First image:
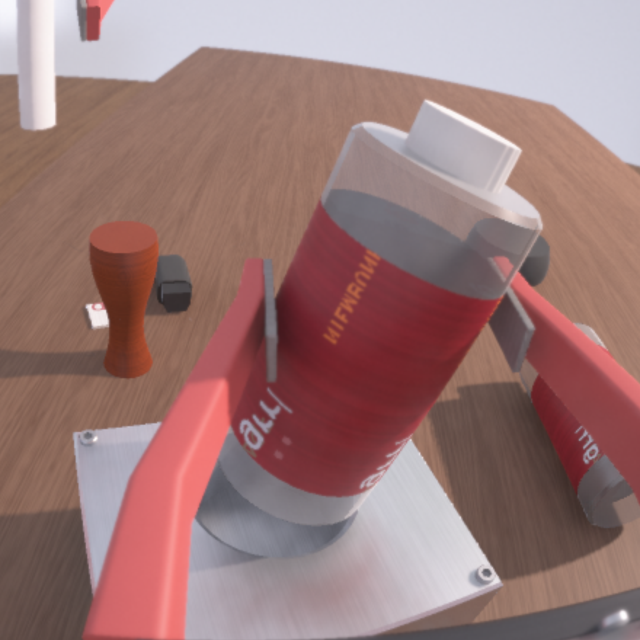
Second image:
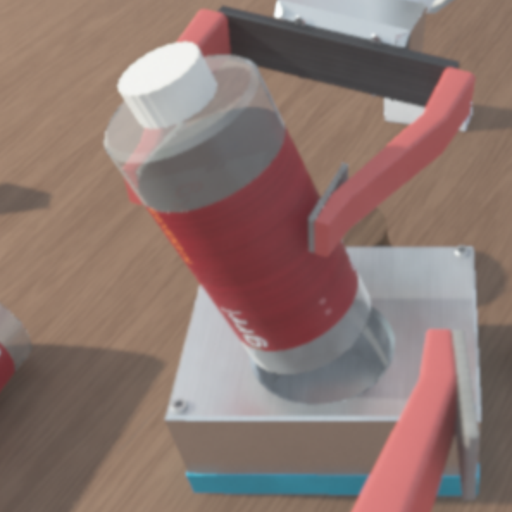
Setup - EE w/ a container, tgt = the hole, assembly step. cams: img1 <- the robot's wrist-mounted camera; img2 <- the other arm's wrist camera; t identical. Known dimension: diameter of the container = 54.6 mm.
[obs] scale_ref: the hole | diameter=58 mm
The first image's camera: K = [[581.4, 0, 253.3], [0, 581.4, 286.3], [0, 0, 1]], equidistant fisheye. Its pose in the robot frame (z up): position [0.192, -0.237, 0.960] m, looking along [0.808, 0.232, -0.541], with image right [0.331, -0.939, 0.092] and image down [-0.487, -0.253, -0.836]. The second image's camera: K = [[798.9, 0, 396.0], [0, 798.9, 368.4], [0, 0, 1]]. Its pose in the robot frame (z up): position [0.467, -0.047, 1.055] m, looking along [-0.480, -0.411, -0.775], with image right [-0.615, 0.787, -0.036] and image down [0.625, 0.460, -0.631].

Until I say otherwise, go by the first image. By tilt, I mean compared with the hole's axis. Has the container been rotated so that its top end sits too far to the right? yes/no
yes

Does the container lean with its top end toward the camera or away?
away
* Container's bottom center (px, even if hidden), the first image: [289, 463]
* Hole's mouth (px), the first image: [273, 483]
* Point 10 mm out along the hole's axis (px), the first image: [276, 465]
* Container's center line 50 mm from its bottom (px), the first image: [356, 347]
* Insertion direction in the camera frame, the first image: [-0.09, 0.84, 0.54]
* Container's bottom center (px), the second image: [310, 325]
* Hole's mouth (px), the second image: [322, 346]
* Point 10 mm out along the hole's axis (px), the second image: [319, 331]
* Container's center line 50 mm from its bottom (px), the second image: [257, 236]
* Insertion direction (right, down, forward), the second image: [0.04, 0.63, 0.78]
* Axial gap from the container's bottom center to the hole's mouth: 11.9 mm
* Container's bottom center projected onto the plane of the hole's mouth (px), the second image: [313, 343]
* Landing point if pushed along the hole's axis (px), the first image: [285, 484]
